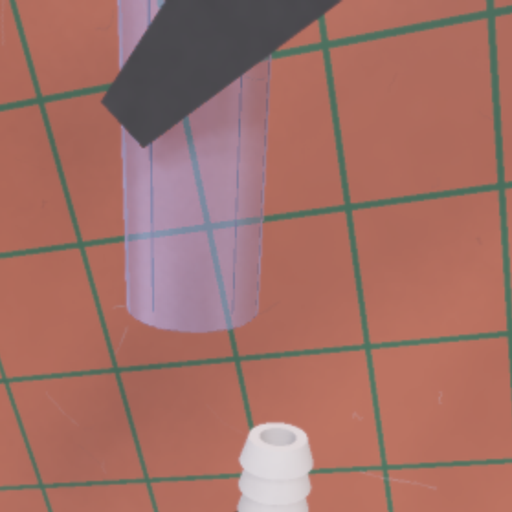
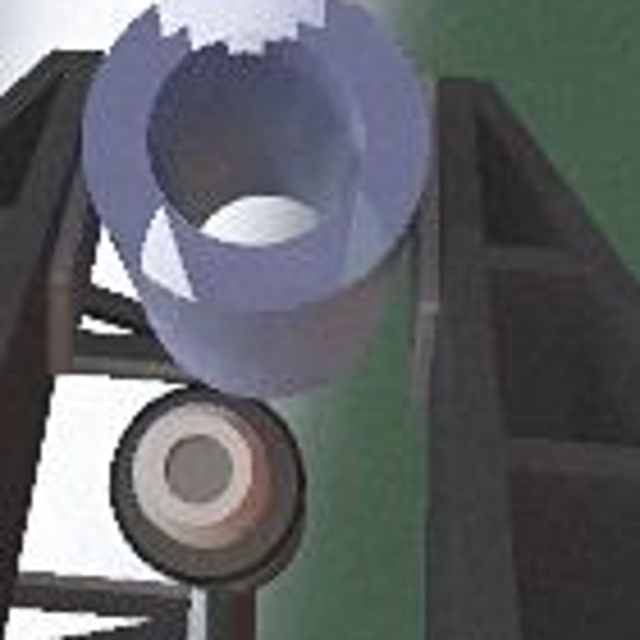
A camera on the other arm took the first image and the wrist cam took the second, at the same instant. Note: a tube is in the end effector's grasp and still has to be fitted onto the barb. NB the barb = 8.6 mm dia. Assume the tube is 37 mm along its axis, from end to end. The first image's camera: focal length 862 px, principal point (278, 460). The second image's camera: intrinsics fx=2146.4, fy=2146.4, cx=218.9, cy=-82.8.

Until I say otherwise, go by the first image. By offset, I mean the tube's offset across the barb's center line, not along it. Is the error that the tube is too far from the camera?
Yes
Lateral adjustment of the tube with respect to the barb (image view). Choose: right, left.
Right
